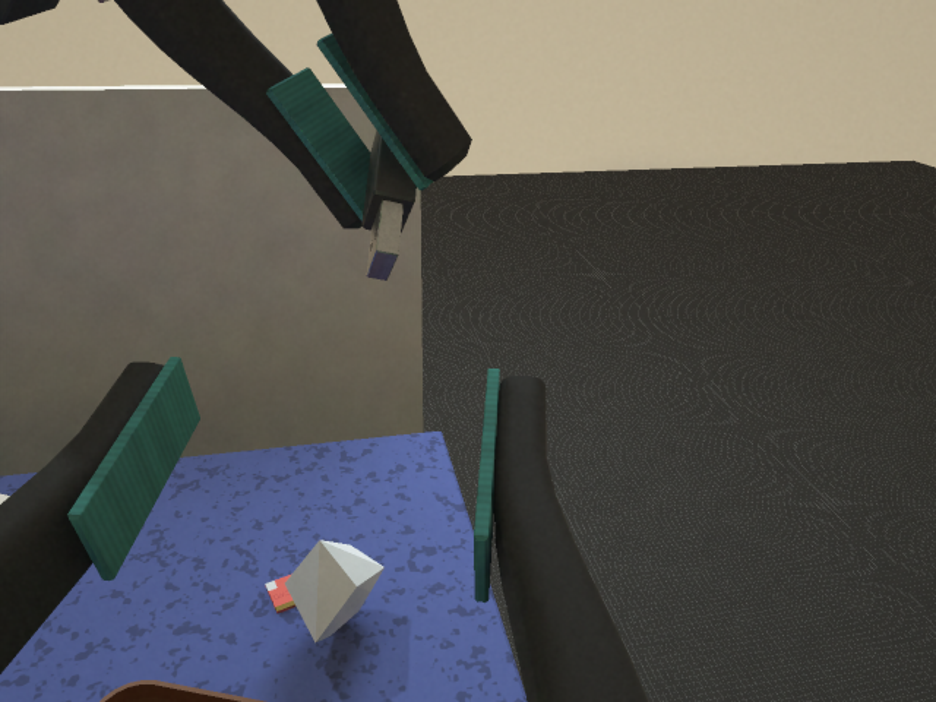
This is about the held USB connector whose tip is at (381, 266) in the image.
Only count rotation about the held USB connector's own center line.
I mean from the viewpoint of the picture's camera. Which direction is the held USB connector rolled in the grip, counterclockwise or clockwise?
Counterclockwise
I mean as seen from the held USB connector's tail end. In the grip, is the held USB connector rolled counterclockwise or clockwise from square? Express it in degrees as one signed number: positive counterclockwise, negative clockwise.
-28
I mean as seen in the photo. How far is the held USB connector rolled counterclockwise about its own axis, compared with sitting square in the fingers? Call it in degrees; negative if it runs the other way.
28
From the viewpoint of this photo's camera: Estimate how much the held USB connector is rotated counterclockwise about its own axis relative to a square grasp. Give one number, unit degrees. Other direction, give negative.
28
